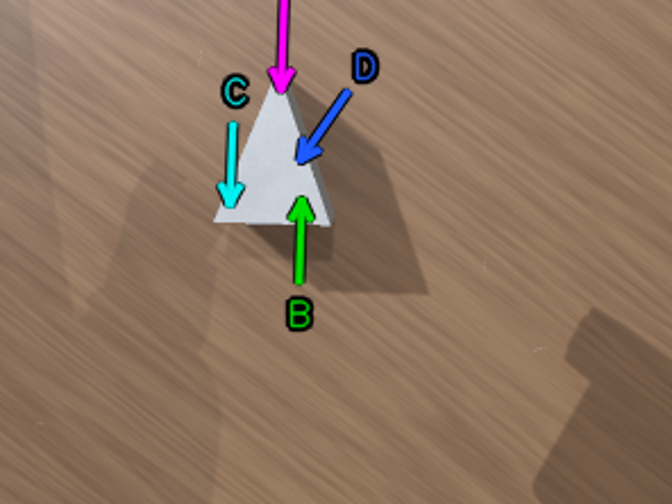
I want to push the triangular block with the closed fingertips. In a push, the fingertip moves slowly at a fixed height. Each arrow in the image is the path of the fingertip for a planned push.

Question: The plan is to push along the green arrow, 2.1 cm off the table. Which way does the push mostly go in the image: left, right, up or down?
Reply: up

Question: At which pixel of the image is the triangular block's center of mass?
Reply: [279, 169]

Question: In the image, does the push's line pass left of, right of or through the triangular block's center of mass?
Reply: Right of it

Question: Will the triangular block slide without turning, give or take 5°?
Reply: No.
